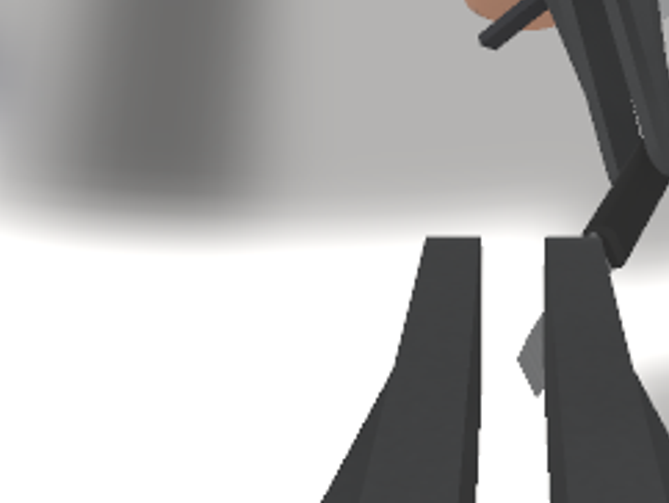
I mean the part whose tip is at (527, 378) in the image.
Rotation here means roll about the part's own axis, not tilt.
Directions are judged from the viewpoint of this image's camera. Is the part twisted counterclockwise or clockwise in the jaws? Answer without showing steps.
clockwise
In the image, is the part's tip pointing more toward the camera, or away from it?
toward
